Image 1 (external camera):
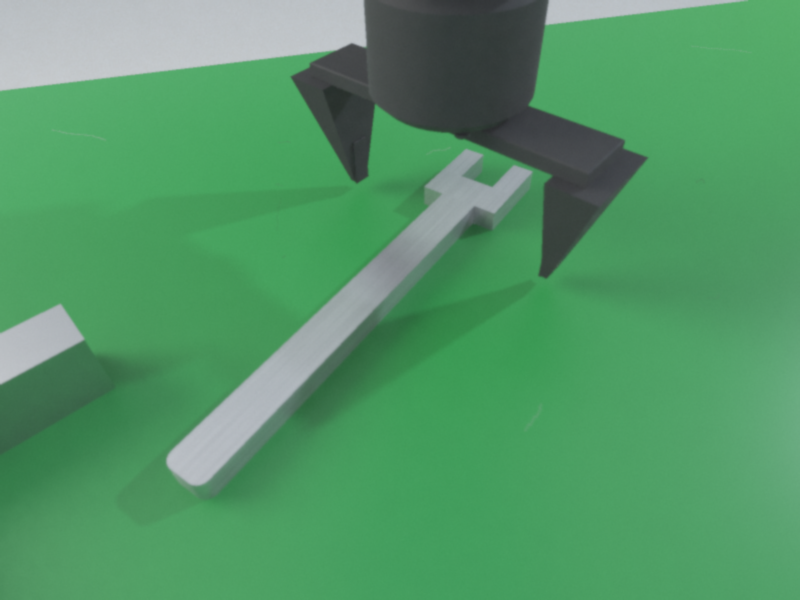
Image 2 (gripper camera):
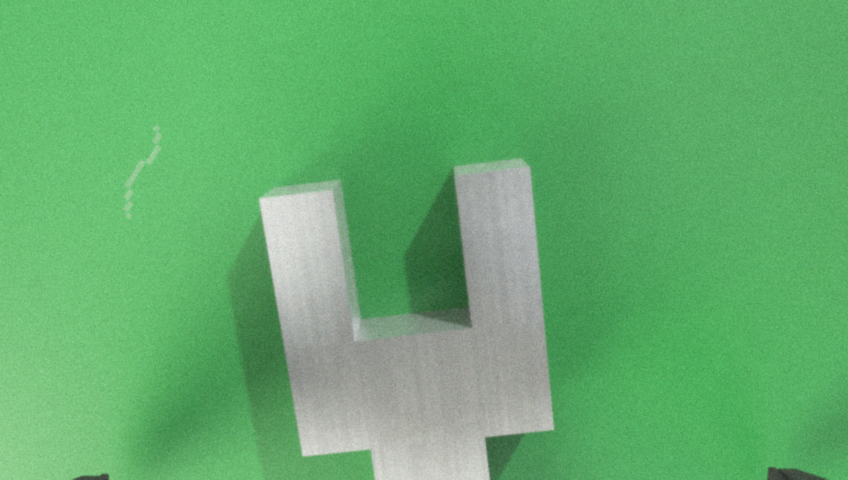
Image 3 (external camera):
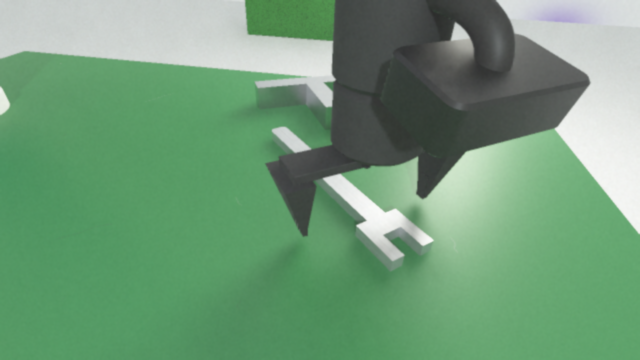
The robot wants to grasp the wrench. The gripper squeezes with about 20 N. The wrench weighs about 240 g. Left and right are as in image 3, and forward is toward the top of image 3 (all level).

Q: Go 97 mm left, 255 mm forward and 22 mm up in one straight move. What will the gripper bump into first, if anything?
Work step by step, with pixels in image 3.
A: Path of the gripper's tip: [366, 213] to [269, 65]
Height above the table: 5 mm to 26 mm
After 193 mm, a finger hits the T-shaped steel piece at [328, 81].
Answer: The T-shaped steel piece
